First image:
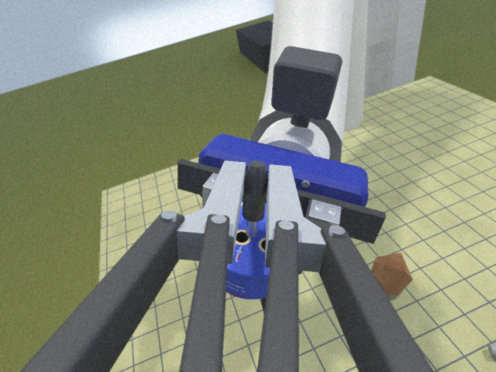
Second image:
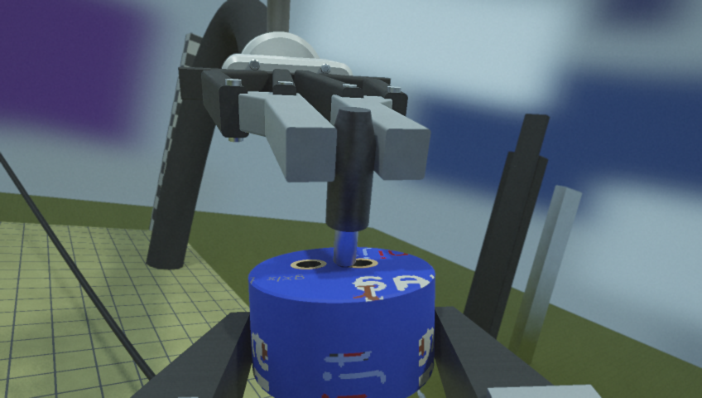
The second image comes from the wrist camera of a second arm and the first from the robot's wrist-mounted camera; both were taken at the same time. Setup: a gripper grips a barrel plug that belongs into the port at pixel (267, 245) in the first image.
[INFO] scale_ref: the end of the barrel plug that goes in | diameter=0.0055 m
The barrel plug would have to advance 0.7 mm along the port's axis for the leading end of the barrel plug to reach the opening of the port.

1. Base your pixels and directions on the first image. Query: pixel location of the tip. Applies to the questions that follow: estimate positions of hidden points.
(251, 234)
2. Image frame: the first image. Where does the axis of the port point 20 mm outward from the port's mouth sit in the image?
(272, 217)
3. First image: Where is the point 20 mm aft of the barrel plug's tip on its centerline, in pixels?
(254, 198)
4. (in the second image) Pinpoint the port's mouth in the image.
(308, 264)
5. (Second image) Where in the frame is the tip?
(344, 263)
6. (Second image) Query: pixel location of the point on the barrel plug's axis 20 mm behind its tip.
(349, 185)
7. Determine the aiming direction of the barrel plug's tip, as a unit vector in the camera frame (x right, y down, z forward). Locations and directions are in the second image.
[-0.07, 0.93, 0.37]
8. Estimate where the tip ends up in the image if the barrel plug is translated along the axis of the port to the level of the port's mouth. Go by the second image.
(344, 266)
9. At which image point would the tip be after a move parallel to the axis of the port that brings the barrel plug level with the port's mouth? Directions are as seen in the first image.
(251, 235)
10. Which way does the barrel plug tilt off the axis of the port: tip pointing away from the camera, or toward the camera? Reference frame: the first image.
toward
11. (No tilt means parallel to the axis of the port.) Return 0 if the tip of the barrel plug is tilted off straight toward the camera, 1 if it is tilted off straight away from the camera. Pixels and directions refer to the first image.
0
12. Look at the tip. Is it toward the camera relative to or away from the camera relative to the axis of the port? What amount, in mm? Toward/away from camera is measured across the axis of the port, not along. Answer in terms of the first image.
4 mm away
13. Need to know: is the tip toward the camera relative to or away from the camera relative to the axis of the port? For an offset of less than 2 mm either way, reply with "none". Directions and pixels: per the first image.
away
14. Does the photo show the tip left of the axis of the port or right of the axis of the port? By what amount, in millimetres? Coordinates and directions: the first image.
8 mm left
